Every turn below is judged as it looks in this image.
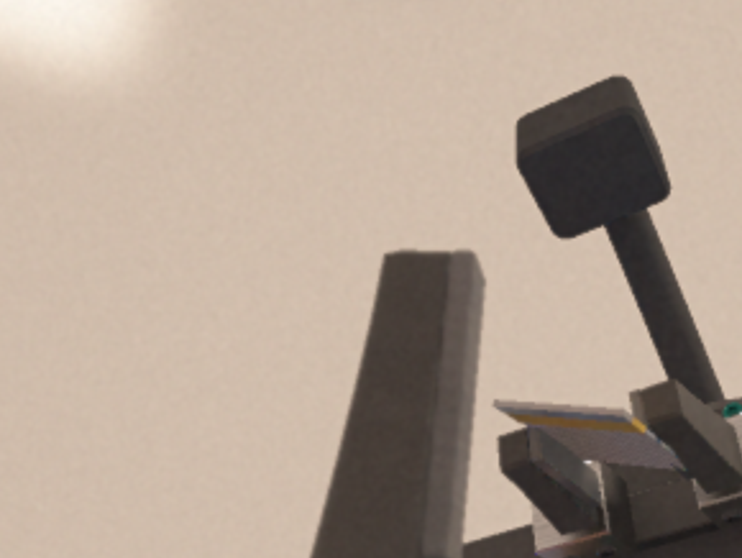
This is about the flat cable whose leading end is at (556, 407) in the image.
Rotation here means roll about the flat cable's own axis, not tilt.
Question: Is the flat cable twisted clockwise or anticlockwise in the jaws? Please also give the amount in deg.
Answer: 22 deg clockwise

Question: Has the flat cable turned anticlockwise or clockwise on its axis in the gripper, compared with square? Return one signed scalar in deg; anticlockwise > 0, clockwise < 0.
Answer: -22
